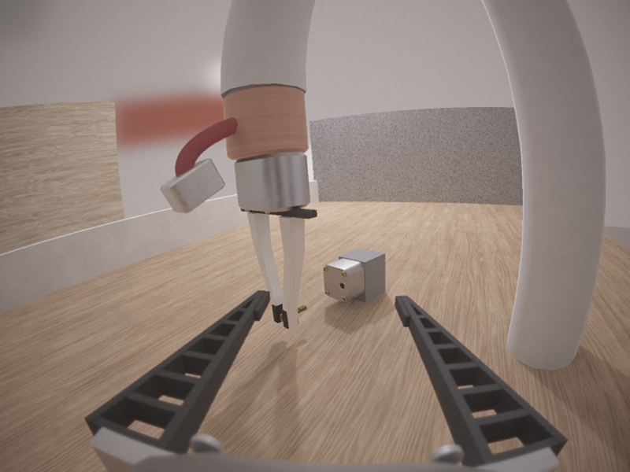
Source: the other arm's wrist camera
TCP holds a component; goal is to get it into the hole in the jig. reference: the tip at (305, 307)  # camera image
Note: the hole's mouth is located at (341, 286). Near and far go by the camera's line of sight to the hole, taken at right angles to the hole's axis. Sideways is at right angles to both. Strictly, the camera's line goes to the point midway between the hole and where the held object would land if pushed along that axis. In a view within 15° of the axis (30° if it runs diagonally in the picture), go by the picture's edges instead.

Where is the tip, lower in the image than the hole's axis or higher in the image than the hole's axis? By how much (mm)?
lower, 4 mm

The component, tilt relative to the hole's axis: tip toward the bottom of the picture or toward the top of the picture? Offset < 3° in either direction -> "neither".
neither

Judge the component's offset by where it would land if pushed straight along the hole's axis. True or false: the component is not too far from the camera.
False

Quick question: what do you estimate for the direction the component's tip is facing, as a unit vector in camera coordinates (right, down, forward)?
[0.74, -0.21, 0.64]

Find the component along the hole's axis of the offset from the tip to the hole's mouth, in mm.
56 mm

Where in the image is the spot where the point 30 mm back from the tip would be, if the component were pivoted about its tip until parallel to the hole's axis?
(282, 317)

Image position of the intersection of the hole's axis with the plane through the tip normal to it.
(305, 303)
